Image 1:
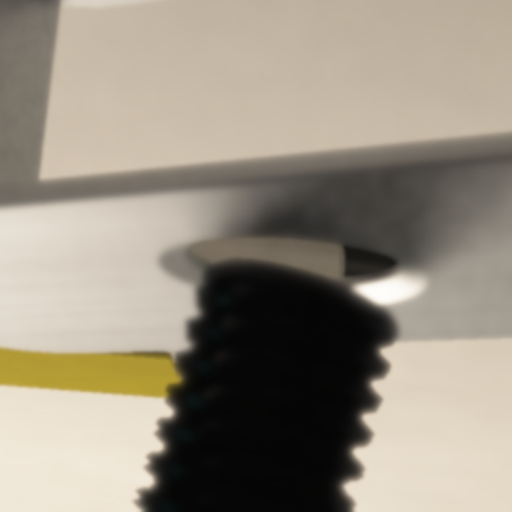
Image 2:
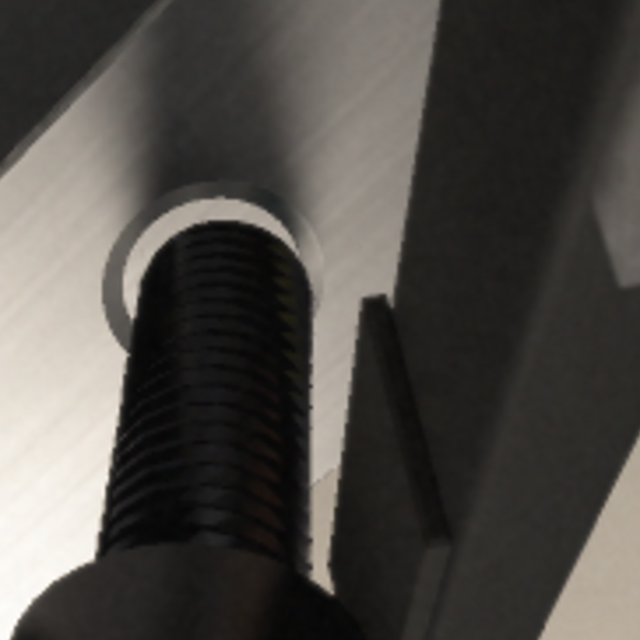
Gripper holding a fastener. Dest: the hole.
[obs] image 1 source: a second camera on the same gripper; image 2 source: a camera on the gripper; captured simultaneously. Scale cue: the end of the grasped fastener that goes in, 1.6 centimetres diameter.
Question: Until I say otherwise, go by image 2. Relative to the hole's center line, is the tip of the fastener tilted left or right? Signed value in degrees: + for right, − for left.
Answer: 12
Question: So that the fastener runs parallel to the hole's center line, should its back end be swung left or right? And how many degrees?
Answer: right, 12°
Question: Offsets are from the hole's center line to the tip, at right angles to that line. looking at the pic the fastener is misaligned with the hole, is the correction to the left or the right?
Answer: to the left
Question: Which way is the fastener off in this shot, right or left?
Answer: It's off to the right.
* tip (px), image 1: [300, 296]
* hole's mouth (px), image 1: [291, 273]
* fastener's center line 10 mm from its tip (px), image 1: [265, 424]
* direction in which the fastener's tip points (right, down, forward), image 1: [0.29, -0.86, 0.42]
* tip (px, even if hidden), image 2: [226, 295]
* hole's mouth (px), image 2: [214, 287]
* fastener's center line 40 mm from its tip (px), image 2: [202, 572]
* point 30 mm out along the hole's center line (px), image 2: [275, 472]
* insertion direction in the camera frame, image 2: [-0.17, -0.65, 0.74]
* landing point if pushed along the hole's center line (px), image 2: [223, 287]
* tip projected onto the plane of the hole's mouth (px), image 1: [302, 274]
